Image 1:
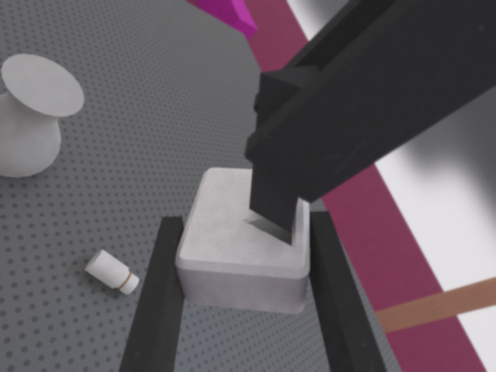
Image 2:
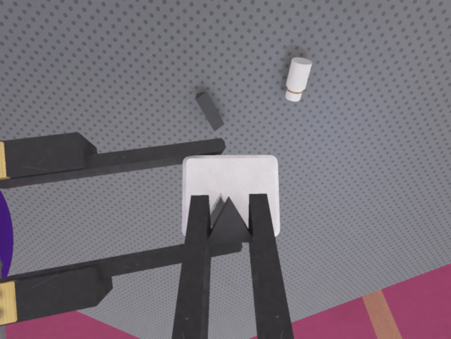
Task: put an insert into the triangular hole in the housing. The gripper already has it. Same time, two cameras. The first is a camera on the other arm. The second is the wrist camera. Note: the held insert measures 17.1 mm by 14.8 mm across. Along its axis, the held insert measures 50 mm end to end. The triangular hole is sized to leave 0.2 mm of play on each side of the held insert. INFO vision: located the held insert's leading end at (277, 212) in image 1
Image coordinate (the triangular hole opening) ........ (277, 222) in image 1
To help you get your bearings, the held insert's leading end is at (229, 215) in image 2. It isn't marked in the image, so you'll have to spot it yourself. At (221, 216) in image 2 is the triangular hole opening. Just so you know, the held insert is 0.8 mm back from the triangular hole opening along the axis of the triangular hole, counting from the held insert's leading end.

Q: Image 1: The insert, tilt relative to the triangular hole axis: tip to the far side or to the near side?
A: Far side
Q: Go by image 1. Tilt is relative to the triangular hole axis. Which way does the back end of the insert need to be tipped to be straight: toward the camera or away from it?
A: The back end needs to be tipped away from the camera.
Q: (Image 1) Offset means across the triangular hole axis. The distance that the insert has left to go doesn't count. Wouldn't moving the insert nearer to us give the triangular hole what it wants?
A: Yes
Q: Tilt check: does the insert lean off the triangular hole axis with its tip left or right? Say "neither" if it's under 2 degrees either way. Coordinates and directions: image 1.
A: Left
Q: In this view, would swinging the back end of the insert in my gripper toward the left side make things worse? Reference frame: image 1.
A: No
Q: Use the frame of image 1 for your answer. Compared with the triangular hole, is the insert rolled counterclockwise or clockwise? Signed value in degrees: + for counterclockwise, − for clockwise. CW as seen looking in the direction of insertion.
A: 1
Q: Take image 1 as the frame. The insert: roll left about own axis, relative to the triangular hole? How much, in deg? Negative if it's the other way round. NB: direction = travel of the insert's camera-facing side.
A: -1
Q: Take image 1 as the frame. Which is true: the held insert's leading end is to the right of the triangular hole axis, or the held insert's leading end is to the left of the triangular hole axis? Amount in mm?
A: Left, 0.3 mm
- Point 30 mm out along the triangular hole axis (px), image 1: (279, 150)
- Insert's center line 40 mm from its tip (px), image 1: (293, 111)
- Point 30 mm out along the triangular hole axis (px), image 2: (221, 215)
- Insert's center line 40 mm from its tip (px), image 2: (229, 225)
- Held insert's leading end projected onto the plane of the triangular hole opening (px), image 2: (229, 215)
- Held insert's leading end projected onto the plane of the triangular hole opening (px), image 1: (277, 213)
